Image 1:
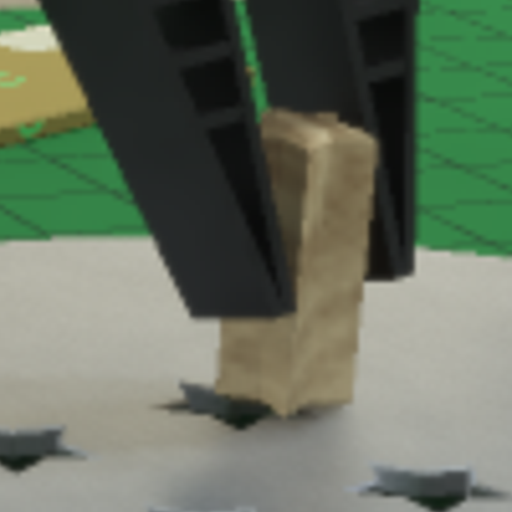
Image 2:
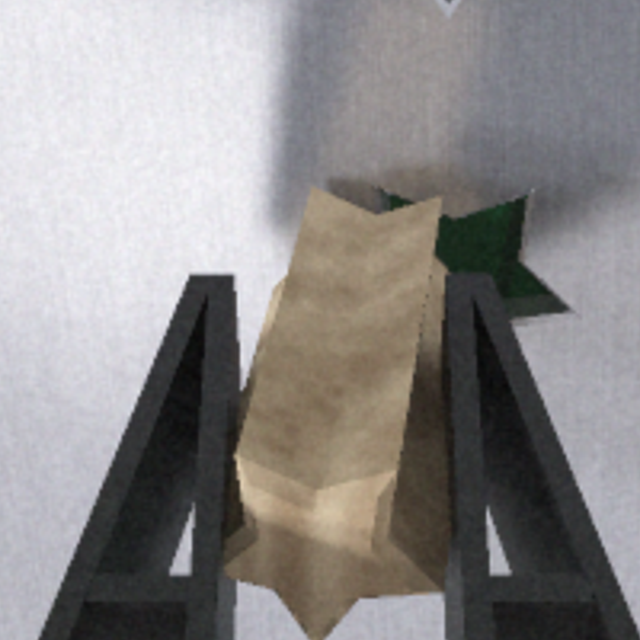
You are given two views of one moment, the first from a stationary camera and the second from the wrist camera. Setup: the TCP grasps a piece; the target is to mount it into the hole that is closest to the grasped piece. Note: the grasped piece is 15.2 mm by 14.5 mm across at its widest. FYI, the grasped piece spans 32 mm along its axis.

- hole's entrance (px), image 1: (233, 404)
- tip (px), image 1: (282, 398)
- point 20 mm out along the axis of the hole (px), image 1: (245, 230)
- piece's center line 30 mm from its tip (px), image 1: (305, 139)
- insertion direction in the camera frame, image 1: [-0.05, 0.97, 0.26]
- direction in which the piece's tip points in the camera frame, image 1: [-0.06, 0.95, 0.29]
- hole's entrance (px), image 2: (454, 279)
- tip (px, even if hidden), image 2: (377, 259)
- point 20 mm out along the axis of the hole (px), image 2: (426, 461)
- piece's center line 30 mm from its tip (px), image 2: (318, 537)
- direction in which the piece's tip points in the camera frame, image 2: [0.13, -0.45, 0.88]
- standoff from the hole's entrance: 0.04 cm
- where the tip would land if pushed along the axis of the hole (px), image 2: (377, 256)
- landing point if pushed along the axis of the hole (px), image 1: (282, 401)

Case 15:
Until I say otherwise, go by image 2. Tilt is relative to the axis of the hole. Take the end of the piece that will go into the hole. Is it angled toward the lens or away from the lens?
Away from the lens

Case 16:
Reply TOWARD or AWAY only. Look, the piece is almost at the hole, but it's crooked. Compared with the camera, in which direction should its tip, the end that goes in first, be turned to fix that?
TOWARD

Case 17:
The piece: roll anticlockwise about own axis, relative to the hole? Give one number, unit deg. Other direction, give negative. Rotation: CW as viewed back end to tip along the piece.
-3

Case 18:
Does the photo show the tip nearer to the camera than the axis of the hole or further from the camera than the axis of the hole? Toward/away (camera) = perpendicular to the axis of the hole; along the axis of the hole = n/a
nearer

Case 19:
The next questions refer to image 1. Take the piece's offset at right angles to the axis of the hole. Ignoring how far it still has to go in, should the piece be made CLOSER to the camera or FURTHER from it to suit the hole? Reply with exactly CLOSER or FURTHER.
CLOSER

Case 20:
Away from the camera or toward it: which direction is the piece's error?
Away from the camera.

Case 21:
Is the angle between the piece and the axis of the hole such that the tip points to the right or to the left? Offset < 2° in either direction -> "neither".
neither
